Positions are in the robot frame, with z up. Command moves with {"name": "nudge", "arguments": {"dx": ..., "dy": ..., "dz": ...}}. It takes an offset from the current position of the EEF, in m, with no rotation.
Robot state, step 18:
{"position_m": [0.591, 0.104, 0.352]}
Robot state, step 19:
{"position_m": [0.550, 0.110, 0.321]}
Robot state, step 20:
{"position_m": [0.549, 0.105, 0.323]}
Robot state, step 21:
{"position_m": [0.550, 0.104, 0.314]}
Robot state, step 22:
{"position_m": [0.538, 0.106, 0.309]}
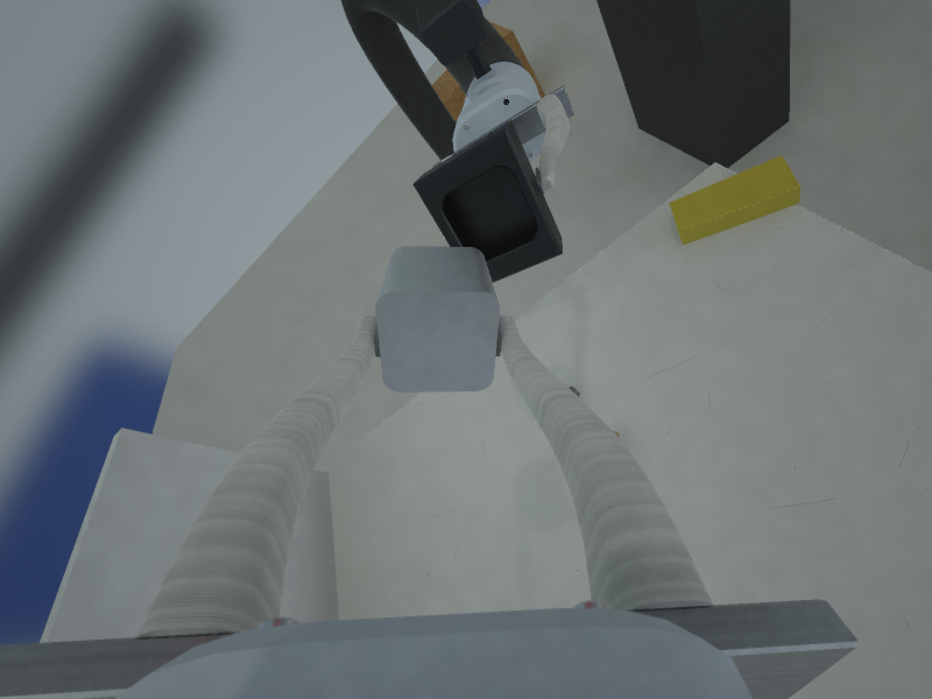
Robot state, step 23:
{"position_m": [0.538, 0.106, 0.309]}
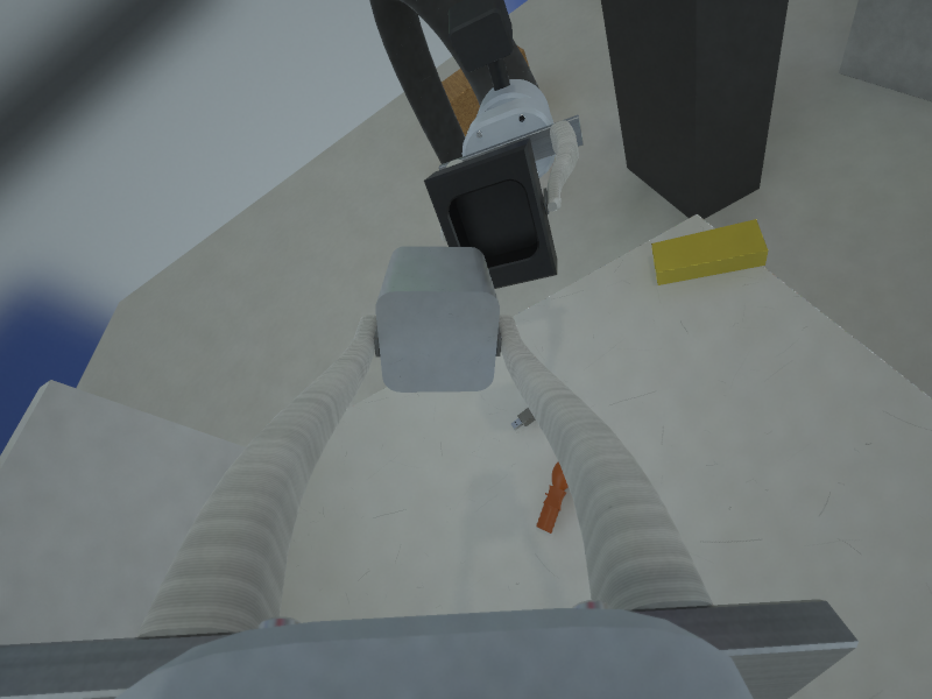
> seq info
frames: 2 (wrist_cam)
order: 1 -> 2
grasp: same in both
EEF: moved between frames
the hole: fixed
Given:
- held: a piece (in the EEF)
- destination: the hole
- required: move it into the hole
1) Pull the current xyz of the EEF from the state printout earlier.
[0.538, 0.106, 0.309]
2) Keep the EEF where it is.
{"name": "nudge", "arguments": {"dx": 0.000, "dy": 0.000, "dz": 0.000}}
